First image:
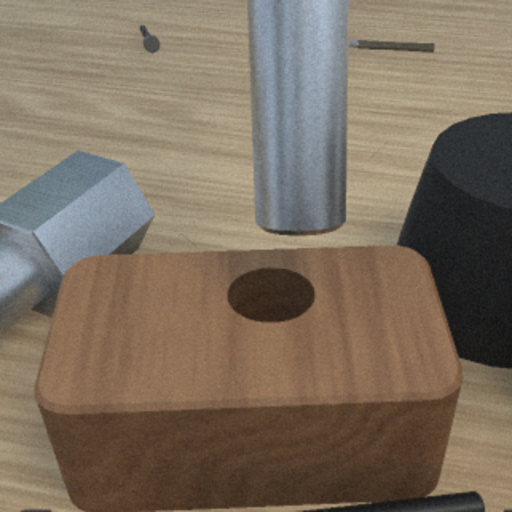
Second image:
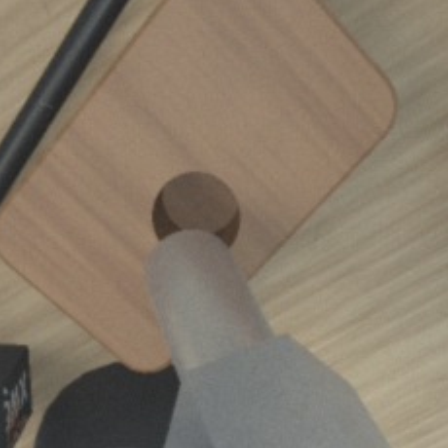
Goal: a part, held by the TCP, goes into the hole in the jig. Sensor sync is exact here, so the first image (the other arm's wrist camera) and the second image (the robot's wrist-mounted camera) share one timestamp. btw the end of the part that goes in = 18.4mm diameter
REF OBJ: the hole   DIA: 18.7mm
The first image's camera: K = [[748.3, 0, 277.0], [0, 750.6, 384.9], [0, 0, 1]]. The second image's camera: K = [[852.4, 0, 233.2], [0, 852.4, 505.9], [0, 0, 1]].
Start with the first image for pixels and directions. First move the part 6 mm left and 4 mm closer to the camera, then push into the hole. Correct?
No. Tilt the part's tail end 20 degrees closer to the camera, pivoting on its tip. Then make that move, and push it straight in.
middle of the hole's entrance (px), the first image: [271, 294]
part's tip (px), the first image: [300, 226]
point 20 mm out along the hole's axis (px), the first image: [269, 211]
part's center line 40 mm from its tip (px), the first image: [297, 5]
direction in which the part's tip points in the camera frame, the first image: [0.03, 0.91, 0.42]
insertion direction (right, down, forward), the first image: [0.01, 0.71, 0.71]
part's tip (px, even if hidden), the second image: [187, 270]
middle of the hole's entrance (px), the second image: [196, 218]
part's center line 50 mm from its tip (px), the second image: [255, 417]
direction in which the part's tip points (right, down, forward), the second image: [-0.26, -0.67, 0.70]
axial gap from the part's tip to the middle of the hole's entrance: 14 mm
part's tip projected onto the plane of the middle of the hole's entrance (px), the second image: [190, 254]
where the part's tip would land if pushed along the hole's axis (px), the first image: [299, 281]
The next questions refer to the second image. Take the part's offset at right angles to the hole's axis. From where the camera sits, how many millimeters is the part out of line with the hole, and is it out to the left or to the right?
1 mm, to the left
